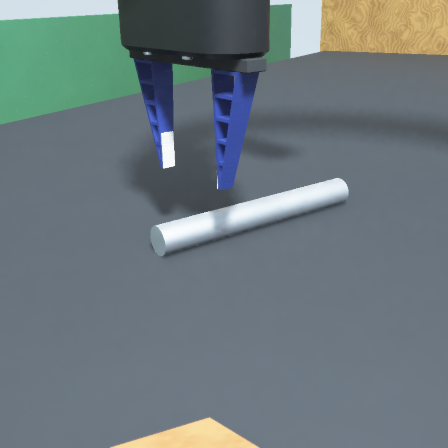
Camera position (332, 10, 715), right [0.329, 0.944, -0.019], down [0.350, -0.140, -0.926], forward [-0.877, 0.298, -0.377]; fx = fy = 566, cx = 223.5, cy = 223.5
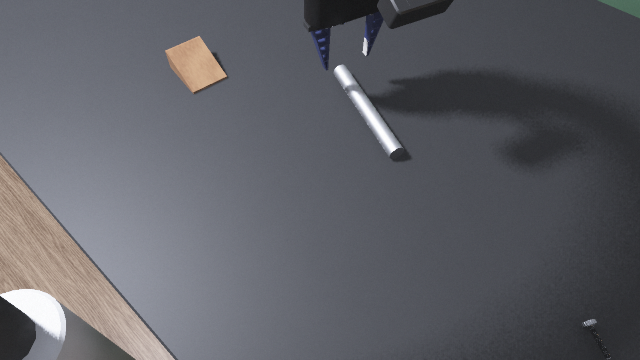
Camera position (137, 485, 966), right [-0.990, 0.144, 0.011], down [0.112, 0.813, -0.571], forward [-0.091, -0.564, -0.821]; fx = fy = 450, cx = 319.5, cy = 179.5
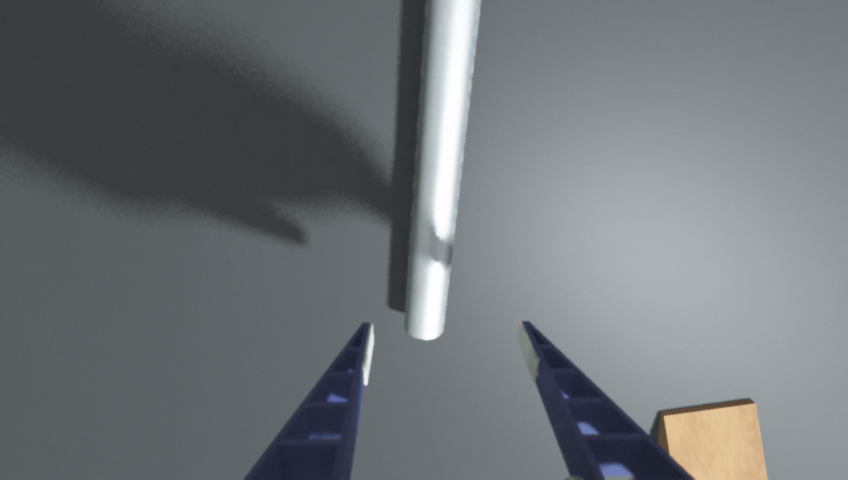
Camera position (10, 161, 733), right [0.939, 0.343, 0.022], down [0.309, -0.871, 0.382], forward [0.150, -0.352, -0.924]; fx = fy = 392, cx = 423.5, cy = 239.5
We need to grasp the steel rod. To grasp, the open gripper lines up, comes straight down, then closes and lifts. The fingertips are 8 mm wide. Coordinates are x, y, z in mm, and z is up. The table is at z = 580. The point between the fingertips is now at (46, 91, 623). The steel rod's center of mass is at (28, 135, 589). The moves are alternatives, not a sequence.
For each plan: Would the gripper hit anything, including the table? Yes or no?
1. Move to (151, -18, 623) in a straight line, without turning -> No
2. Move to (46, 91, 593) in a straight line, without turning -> No
